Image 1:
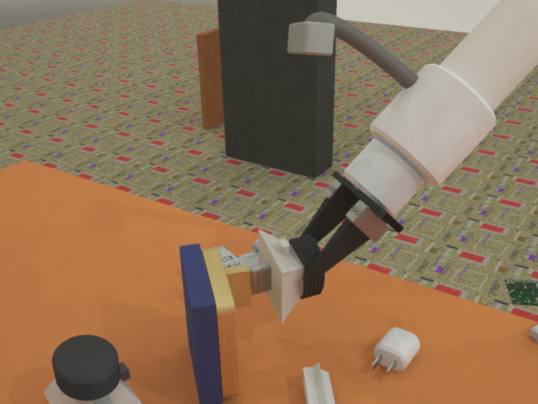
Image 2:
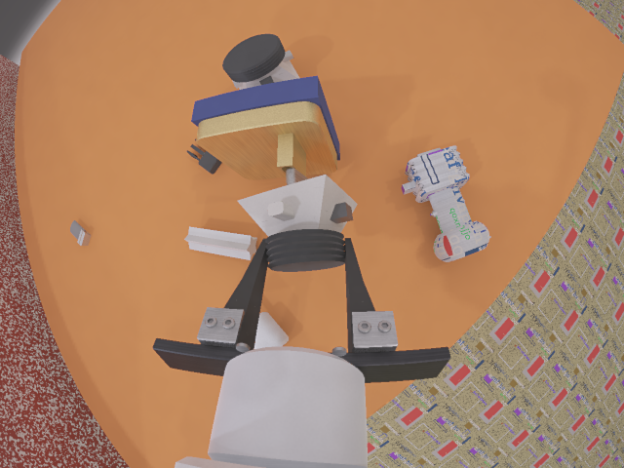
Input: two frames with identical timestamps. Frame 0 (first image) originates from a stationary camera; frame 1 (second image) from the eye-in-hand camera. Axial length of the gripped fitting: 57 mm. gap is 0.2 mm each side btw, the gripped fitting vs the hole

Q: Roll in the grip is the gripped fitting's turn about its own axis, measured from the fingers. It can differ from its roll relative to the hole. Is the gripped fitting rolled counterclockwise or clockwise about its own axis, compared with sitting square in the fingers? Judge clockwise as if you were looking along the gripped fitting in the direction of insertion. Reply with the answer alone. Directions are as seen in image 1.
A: counterclockwise
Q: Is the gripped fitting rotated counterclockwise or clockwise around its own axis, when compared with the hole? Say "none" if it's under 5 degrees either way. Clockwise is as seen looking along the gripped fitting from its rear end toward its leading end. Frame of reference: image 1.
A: counterclockwise
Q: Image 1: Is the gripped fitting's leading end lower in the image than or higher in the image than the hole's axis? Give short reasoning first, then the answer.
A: Leading end at (249, 281), hole at (249, 285)
Gap along the axis ≈ 1.4 mm
Pushed straight in, it lands at (248, 282)
Its miss has a component of 3.2 px up in the image
Scale that way ≈ 1.25 px/mm
Offset = 3.2 / 1.25 = 2.6 mm
=> higher
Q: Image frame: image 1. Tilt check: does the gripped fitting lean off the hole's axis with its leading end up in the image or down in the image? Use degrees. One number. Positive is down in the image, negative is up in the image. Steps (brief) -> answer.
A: Leading end at (249, 281)
50 mm back along its center line: (306, 266)
If it were straight, that would be at (309, 273)
The difference has a component of 6.9 px up in the image
At about 1.22 px/mm, that's 6.9 / 1.22 = 5.7 mm
Its rear end leans asin(5.7 / 50) = 7° that way, so its leading end points down in the image
=> 7
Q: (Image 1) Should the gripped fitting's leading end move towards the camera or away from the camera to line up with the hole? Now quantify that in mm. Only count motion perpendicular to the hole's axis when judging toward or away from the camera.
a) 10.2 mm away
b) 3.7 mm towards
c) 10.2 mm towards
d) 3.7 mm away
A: b
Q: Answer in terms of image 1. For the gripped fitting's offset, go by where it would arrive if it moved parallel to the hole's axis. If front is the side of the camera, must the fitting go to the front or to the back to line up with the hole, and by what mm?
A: To the front, 3.7 mm.
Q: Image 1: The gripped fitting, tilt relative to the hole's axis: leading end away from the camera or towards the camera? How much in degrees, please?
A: towards, 4 degrees
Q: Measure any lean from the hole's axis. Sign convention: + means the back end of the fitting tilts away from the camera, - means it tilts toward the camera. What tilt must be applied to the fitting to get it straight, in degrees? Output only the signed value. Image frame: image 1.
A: -4
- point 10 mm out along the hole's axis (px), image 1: (261, 283)
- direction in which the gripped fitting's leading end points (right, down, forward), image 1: [-0.94, 0.22, -0.27]
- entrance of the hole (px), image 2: (292, 175)
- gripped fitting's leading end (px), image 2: (299, 176)
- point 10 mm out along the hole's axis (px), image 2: (292, 190)
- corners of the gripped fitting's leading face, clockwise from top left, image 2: (284, 170), (293, 167), (312, 182), (304, 184)
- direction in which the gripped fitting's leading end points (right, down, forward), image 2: [-0.11, -0.97, 0.22]
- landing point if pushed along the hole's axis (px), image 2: (299, 174)
